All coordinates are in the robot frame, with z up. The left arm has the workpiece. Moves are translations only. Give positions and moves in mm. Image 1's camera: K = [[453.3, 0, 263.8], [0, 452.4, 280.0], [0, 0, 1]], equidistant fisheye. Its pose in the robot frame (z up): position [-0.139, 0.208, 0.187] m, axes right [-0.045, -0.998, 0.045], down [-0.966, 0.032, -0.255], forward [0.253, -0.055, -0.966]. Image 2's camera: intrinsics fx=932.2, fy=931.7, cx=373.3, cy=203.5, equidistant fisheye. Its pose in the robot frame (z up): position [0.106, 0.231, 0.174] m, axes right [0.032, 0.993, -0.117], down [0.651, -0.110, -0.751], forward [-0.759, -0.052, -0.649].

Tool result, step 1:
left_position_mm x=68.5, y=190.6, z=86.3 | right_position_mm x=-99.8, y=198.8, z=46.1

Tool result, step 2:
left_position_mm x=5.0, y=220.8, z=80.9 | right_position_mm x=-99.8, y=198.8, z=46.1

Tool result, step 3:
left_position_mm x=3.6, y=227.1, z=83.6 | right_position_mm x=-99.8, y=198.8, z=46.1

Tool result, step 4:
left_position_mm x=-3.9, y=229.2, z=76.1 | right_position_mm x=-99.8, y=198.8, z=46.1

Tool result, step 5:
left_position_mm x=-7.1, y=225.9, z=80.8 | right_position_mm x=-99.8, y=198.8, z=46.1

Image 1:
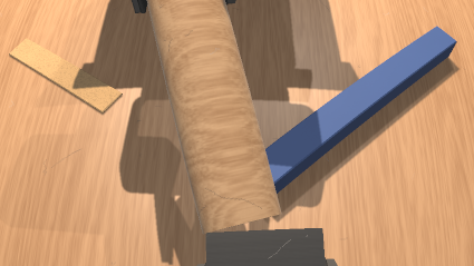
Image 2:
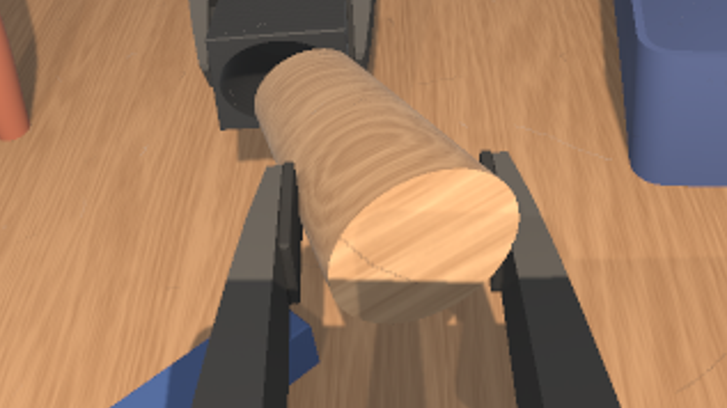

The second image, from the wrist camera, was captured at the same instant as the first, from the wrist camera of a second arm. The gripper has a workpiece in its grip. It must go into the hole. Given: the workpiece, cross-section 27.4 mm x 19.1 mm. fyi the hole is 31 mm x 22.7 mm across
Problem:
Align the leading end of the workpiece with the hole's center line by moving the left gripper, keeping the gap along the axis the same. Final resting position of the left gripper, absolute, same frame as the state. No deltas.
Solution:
x=-7.2, y=219.1, z=81.4
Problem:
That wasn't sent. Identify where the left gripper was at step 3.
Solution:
x=3.6, y=227.1, z=83.6
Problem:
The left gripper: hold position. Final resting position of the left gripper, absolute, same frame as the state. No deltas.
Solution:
x=-7.1, y=225.9, z=80.8
